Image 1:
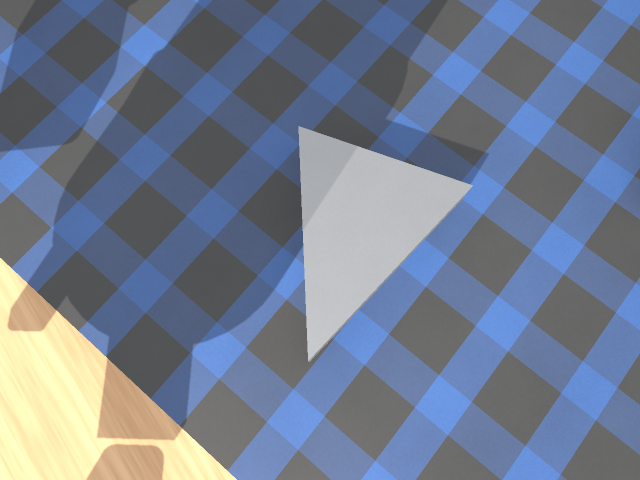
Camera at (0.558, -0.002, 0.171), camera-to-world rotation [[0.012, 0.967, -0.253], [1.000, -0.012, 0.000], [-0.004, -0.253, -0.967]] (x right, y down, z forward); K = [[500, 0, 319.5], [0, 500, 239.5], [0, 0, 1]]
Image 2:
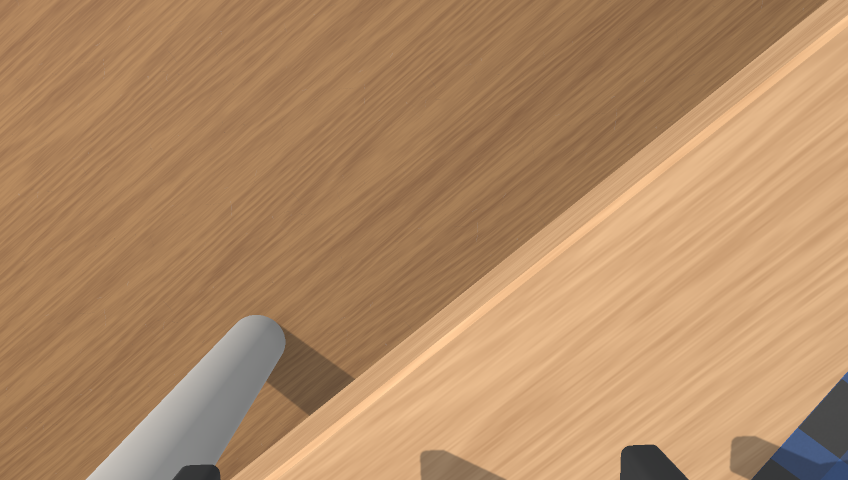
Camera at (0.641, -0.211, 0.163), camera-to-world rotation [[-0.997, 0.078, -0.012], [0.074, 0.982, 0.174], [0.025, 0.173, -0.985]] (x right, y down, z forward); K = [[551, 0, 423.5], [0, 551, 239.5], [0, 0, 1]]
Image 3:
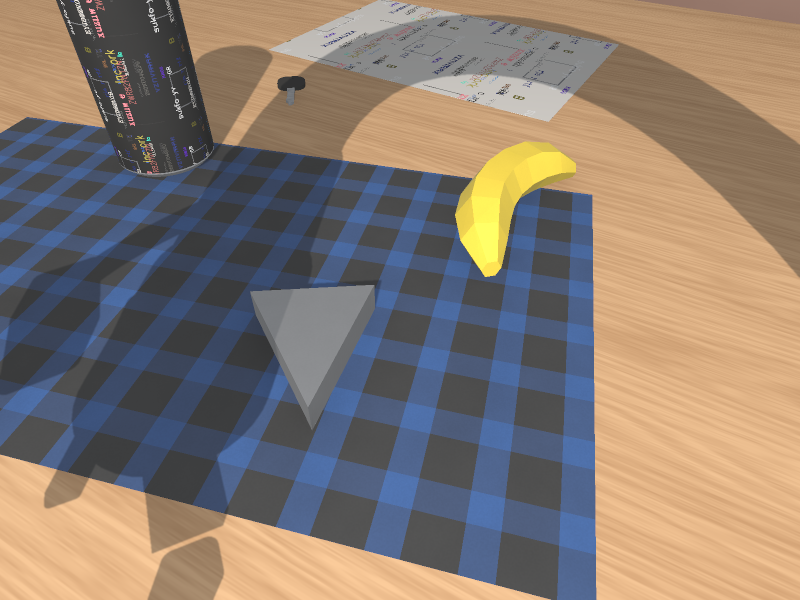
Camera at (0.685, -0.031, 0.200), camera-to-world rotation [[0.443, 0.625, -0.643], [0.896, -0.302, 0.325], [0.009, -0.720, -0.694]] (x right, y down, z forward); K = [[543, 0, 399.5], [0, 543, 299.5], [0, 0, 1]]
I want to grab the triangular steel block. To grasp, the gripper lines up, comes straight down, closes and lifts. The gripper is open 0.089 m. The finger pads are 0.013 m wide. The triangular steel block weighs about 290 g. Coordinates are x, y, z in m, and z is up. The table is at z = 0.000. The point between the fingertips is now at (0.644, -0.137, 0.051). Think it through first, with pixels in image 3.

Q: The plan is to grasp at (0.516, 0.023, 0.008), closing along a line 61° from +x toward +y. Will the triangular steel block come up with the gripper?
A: Open fingertips: (248, 331) and (433, 338)
Their height above the table: 0.008 m
Way in: clear.
The fingers overlap it by 0.009 m from their tips.
Width at the pads: 0.045 m
Once gripped, the pads press on it about 25° from head-on.
Weight: about 290 g
Center of mass: (313, 334), 0.002 m horizontally from the middle of where it's gripped
The pads can hold that.
Answer: Yes.
